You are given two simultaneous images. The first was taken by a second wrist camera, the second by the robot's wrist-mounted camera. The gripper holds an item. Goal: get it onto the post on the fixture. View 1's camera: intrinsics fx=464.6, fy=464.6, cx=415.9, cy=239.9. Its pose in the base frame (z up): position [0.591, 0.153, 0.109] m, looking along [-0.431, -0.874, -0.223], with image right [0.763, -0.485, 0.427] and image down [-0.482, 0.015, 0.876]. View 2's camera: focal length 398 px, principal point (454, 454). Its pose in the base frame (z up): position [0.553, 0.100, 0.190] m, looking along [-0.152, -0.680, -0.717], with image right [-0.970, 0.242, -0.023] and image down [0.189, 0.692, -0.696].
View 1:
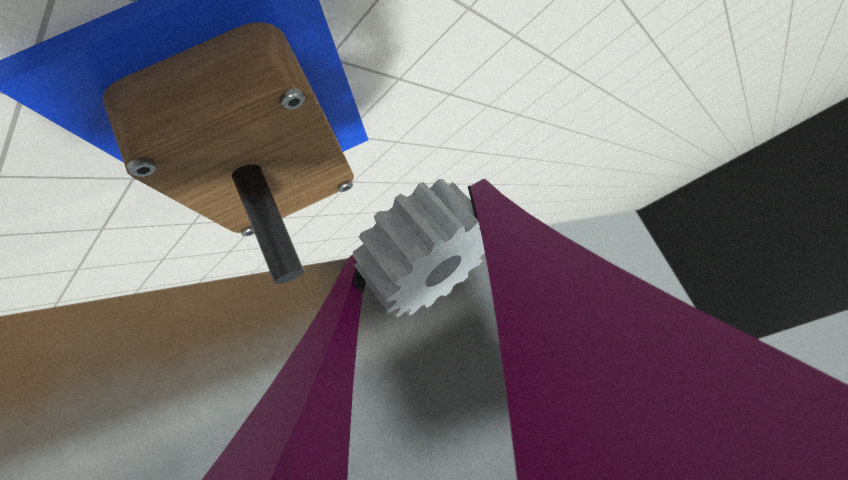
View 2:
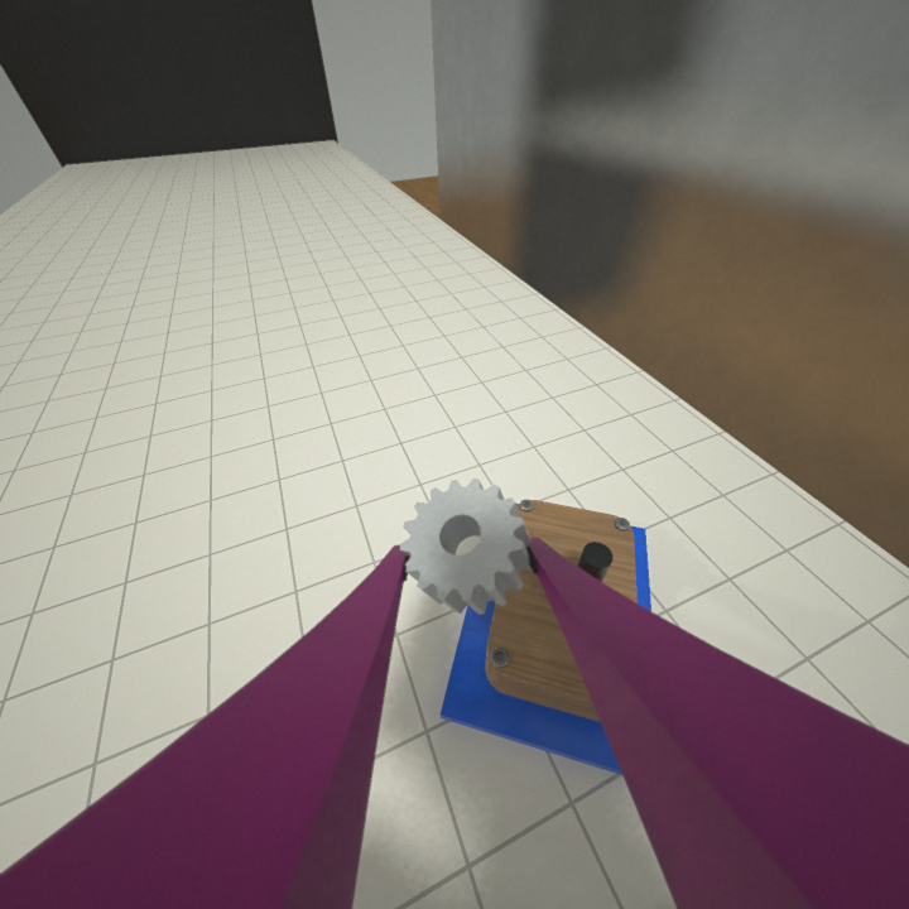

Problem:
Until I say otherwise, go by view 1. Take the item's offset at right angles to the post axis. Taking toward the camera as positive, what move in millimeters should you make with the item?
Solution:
-18 mm

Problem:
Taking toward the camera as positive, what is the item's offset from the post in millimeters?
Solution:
18 mm

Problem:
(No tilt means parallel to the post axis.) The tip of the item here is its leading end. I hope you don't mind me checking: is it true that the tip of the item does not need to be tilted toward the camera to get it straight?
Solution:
No

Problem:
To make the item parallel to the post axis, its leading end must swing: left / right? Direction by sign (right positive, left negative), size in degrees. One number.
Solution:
10.6

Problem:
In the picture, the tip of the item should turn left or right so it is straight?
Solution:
right

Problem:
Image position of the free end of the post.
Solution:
(289, 277)

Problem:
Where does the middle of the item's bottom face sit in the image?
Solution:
(408, 229)

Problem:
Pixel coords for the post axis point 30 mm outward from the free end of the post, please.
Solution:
(326, 366)

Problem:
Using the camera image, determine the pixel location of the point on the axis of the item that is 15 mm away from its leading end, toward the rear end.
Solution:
(439, 266)

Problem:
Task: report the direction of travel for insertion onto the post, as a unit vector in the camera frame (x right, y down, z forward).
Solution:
[-0.43, -0.88, 0.22]

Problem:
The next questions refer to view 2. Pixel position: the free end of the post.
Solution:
(597, 554)

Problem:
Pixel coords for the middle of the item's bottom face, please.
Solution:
(473, 554)

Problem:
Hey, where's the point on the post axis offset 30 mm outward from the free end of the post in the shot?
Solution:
(622, 499)

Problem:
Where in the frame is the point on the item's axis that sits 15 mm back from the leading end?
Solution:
(461, 536)

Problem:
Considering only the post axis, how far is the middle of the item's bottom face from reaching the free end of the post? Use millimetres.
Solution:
6 mm

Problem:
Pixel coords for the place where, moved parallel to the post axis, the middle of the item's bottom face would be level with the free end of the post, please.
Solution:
(473, 563)

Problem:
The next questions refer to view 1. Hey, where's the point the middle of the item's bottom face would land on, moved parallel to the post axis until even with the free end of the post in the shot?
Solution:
(399, 211)

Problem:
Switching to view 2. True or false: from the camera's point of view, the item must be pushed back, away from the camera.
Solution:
True

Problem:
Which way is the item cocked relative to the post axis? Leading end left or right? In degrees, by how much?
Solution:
right, 10.9 deg

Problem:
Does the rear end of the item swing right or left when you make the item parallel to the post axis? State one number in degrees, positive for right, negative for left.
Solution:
10.9
